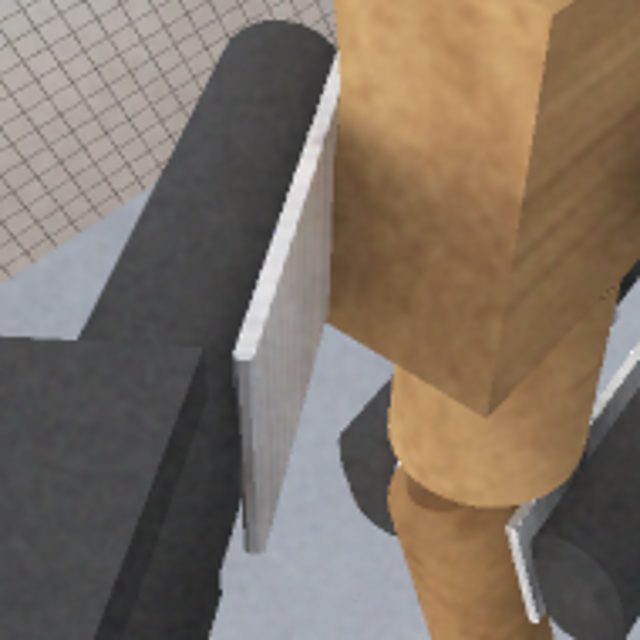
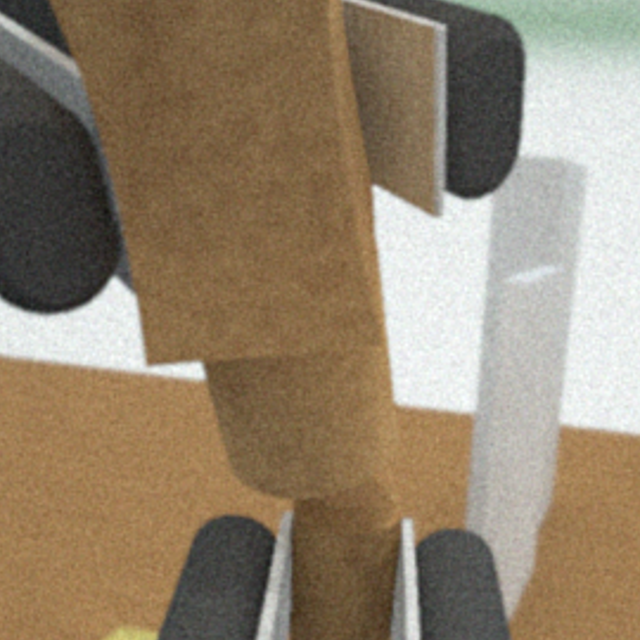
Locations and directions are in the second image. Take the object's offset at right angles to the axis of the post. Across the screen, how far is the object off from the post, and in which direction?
4.1 mm to the left
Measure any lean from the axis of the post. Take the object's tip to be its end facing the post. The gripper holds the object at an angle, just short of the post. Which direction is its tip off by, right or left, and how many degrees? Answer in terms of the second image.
Right, 10 degrees
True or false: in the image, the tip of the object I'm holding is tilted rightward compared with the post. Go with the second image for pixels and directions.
True
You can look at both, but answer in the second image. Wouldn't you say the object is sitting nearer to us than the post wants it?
Yes
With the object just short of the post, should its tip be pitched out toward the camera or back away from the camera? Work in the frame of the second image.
Out toward the camera
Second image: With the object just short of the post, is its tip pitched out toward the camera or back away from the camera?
Back away from the camera
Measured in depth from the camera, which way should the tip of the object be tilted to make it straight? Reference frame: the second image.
Toward the camera
